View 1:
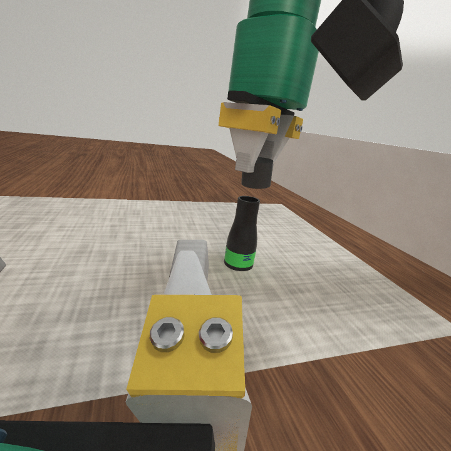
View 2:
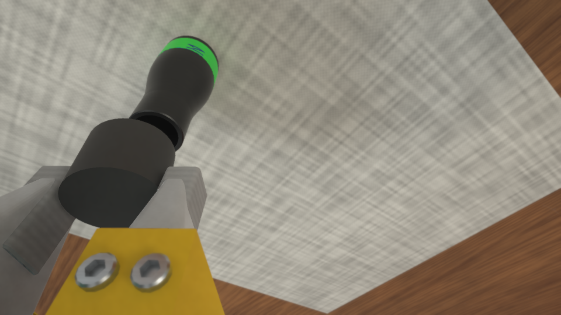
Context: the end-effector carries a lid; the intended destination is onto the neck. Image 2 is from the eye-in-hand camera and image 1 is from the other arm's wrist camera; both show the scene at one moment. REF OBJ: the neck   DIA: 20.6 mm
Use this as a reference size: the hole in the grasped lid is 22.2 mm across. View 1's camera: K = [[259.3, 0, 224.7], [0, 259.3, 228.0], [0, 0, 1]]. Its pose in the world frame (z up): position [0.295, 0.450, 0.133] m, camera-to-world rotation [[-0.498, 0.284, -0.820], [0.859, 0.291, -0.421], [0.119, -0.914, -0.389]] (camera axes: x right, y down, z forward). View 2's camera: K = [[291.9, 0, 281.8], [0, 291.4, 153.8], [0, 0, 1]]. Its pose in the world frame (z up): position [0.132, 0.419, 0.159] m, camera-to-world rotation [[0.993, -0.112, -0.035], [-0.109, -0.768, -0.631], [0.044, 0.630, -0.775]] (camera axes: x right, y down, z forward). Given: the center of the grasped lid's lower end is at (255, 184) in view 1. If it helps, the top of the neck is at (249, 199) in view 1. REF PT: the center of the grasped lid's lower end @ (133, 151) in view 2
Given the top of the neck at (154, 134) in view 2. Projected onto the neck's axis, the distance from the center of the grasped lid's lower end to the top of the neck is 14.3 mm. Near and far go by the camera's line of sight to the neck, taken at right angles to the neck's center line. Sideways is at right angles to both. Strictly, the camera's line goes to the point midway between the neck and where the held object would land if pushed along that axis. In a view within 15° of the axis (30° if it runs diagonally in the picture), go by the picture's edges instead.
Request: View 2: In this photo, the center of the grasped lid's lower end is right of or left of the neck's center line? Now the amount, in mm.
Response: Left, 3.6 mm
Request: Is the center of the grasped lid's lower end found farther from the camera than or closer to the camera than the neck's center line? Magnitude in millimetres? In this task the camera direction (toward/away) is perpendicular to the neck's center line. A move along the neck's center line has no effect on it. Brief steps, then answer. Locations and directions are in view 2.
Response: View 2: leading end at (133, 151), neck at (154, 134)
View 1: leading end at (255, 184), neck at (249, 199)
Let g be the gap along the axis, d the offset away from view 2's camera, and s the offset to the right in view 2
s ≈ -3.6 mm
In view 2 it looks 7.8 mm out along the axis: 0.64 g + 0.77 d + 0.02 s = 7.8
In view 1 it looks 13.7 mm out along the axis: 0.96 g + 0.25 d - 0.11 s = 13.7
Solving: g = 14.3 mm, d = -1.7 mm
=> Closer, 1.7 mm
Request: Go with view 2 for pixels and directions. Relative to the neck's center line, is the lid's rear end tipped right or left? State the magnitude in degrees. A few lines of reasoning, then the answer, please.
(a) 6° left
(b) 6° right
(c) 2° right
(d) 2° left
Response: Leading end at (133, 151)
20 mm back along its center line: (116, 197)
If it were straight, that would be at (107, 196)
The difference has a component of 8.5 px right
At about 4.03 px/mm, that's 8.5 / 4.03 = 2.1 mm
Its rear end leans asin(2.1 / 20) = 6° that way, so its leading end points left
=> b
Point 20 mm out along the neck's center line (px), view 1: (252, 177)
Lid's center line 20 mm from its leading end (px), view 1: (257, 161)
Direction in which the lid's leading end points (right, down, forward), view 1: [-0.03, 0.89, 0.45]
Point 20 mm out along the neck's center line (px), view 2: (136, 170)
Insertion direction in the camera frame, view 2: [-0.04, -0.63, 0.77]
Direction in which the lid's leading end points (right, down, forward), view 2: [-0.15, -0.65, 0.74]
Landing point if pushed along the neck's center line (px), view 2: (147, 126)
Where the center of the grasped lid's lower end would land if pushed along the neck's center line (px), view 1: (253, 199)
